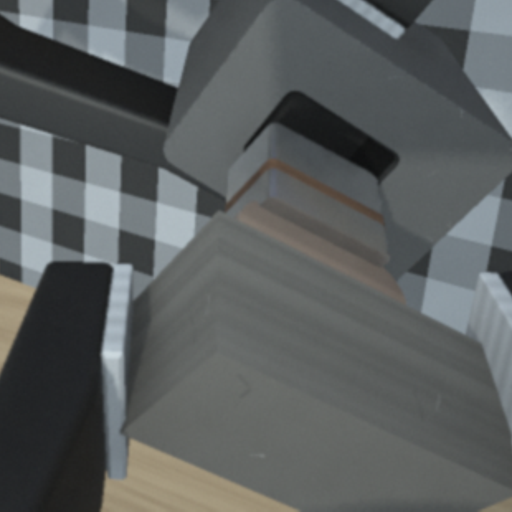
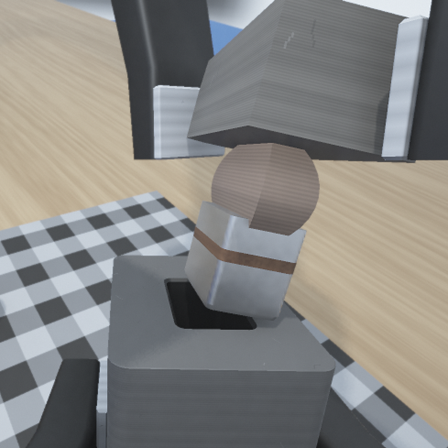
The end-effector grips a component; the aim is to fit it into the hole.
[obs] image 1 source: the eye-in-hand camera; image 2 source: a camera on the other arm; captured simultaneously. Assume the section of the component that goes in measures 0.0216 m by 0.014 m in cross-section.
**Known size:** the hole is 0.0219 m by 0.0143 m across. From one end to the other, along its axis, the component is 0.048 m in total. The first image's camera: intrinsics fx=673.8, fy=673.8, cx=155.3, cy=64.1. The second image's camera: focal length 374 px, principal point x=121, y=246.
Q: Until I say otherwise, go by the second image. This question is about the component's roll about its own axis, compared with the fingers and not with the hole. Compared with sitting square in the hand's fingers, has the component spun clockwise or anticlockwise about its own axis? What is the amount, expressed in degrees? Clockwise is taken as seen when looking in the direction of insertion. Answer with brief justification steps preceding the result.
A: Across its tip, its midline runs from x=194, y=288 to x=255, y=300
Square in the fingers, that would run from x=201, y=295 to x=245, y=293
So it's rolled about 29° clockwise
Answer: clockwise, 29 deg

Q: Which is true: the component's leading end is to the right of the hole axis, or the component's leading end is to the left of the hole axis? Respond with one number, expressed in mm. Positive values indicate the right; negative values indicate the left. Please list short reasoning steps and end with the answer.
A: Tip at x=224, y=294, hole at x=204, y=300
Gap along the axis ≈ 2.2 mm
Pushed straight in, it lands at x=223, y=303
Its miss has a component of 19.1 px to the right
Scale that way ≈ 4.88 px/mm
Offset = 19.1 / 4.88 = 3.9 mm
Answer: 3.9

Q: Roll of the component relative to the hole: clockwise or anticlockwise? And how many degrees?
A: anticlockwise, 1 deg

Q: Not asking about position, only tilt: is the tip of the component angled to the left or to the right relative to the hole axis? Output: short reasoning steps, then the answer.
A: Tip at x=224, y=294
30 mm back along its center line: x=266, y=148
If it were straight, that would be at x=242, y=145
The difference has a component of 26.0 px to the right
At about 5.66 px/mm, that's 26.0 / 5.66 = 4.6 mm
Its tail end leans asin(4.6 / 30) = 9° that way, so its tip points to the left
Answer: left

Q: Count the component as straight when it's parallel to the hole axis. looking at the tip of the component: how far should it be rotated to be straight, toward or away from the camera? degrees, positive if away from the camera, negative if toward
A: +8°

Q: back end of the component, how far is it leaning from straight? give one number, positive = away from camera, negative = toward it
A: +8°

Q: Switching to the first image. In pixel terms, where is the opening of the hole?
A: x=320, y=154

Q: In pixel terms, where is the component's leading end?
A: x=301, y=172

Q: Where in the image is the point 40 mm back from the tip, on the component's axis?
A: x=309, y=397

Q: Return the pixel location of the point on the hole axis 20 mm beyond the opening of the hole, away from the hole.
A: x=332, y=224

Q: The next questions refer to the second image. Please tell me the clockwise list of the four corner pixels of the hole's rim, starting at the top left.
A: x=165, y=279, x=224, y=280, x=255, y=328, x=179, y=327

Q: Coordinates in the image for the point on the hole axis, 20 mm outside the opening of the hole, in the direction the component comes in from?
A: x=214, y=208

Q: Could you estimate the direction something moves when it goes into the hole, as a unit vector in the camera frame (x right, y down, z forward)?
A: [-0.02, 0.95, 0.33]

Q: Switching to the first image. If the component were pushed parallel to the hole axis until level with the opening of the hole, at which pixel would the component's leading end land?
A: x=300, y=165
